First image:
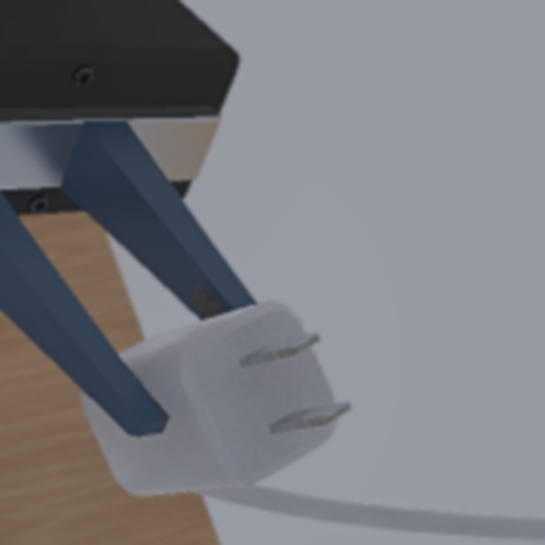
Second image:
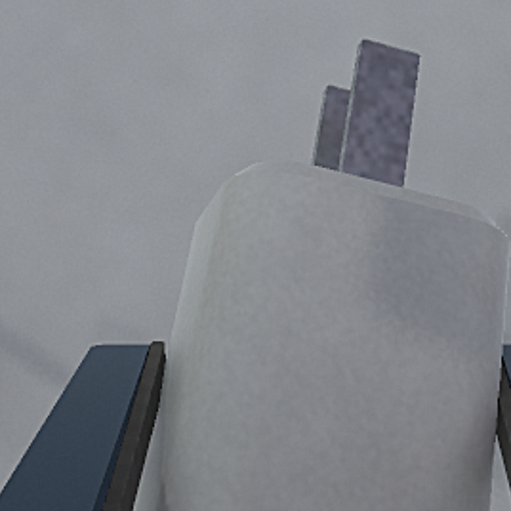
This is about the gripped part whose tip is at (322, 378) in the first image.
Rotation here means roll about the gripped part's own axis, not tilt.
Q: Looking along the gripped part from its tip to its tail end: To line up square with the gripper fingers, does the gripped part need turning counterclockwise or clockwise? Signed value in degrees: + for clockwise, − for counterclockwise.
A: 16
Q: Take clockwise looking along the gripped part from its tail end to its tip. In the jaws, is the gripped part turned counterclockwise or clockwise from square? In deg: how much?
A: 16° clockwise
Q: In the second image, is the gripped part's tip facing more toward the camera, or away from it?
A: away
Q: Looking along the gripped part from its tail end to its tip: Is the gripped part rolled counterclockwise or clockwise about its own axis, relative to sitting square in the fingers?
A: clockwise
